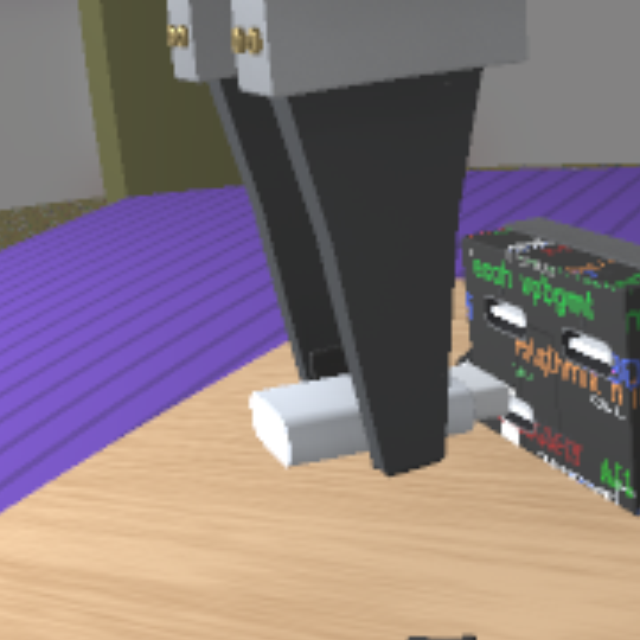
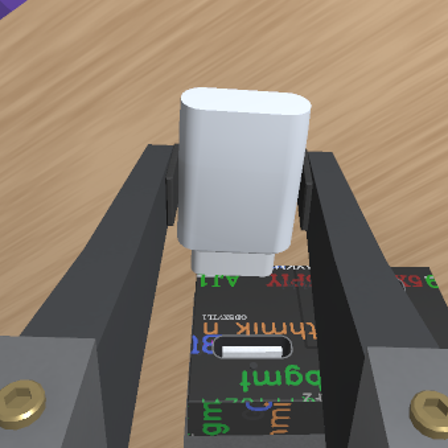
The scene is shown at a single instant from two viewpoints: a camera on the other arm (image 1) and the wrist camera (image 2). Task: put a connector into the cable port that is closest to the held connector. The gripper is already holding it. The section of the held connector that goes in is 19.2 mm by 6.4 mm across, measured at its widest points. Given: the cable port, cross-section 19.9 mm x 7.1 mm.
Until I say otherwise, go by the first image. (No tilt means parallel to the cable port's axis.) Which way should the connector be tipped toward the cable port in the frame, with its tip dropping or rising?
rising

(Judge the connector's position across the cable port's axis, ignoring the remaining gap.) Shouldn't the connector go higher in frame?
Yes

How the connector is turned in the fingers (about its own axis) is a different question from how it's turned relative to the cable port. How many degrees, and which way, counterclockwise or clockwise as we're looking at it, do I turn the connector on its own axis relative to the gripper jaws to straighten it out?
2 degrees clockwise

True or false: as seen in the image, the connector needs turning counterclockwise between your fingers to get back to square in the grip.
False

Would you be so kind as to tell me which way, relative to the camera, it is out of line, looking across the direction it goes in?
Toward the camera

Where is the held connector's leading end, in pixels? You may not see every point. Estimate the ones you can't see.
x=488, y=388

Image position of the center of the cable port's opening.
x=586, y=352

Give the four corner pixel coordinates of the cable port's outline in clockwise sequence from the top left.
x=561, y=326, x=611, y=346, x=613, y=379, x=563, y=357

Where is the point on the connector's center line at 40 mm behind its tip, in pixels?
x=292, y=424

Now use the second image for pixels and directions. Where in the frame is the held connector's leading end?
x=231, y=266

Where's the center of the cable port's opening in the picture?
x=252, y=346

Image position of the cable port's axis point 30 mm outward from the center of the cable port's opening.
x=258, y=254

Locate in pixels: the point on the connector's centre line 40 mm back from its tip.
x=244, y=120

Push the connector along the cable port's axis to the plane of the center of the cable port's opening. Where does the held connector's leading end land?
x=228, y=346

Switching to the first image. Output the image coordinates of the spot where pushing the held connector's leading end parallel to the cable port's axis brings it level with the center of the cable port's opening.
x=602, y=359

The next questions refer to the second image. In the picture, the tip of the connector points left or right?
left
